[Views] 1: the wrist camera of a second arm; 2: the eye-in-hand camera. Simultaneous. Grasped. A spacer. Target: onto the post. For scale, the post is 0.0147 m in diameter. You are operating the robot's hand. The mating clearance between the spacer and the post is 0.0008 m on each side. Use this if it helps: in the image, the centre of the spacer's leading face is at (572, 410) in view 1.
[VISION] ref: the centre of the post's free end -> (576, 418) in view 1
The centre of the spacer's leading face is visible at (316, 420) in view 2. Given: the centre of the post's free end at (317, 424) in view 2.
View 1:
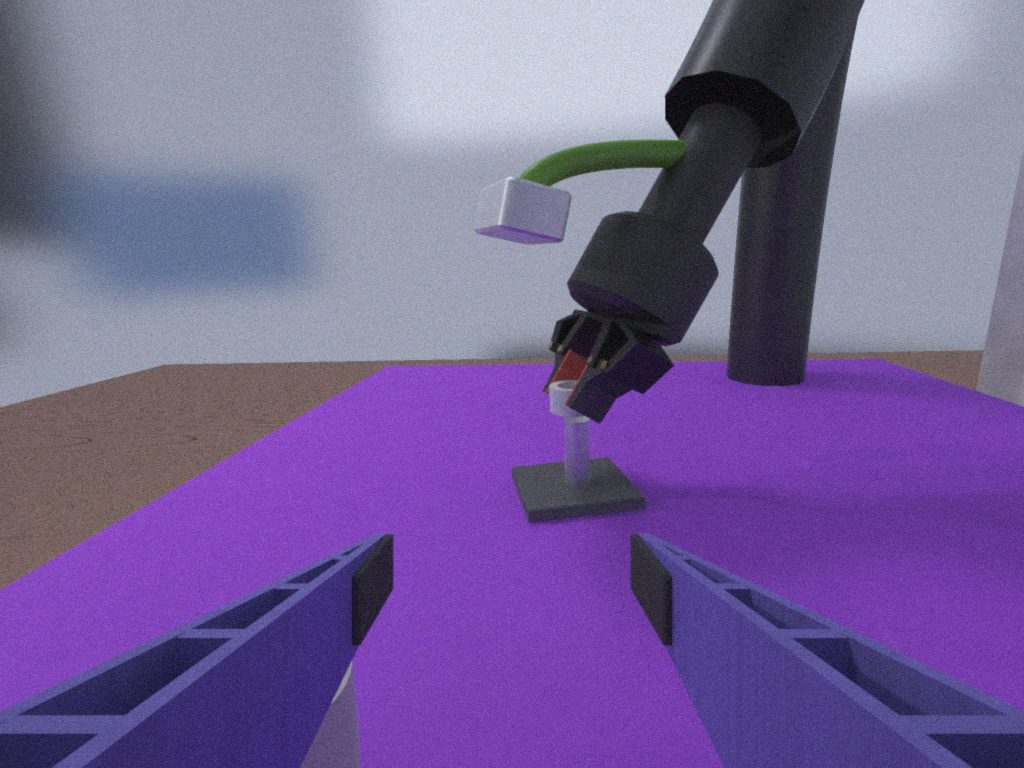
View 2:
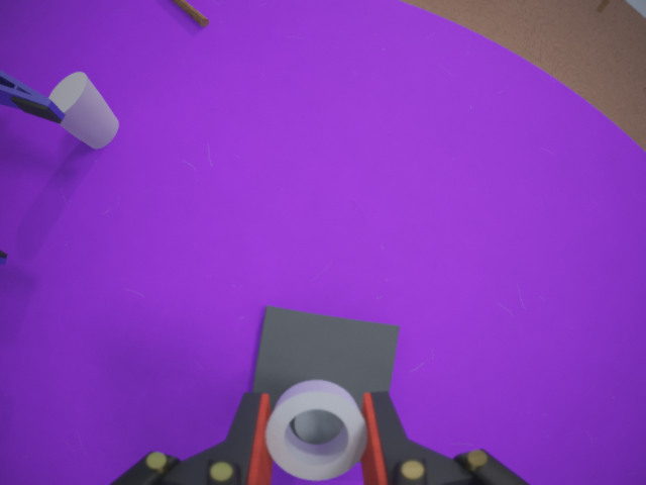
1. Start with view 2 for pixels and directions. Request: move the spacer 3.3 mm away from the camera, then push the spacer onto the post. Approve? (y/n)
Yes. It's already straight, so go ahead.
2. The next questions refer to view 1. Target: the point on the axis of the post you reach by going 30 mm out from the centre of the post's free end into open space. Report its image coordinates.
(576, 368)
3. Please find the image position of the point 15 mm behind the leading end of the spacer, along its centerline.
(571, 385)
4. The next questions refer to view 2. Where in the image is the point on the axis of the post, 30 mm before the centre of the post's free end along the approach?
(319, 464)
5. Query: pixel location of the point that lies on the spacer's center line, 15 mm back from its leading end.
(316, 438)
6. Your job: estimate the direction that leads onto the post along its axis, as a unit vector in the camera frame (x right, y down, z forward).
[-0.02, 0.23, 0.97]
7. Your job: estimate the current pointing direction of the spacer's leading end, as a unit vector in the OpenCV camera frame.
[-0.02, 0.23, 0.97]
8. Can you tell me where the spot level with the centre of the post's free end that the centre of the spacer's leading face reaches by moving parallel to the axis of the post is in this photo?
(316, 415)
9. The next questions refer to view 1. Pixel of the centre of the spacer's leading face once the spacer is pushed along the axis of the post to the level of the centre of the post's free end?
(572, 419)
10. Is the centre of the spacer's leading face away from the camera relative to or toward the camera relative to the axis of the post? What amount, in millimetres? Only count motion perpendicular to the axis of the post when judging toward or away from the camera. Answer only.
toward, 1.8 mm
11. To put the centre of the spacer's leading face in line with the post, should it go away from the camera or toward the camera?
away
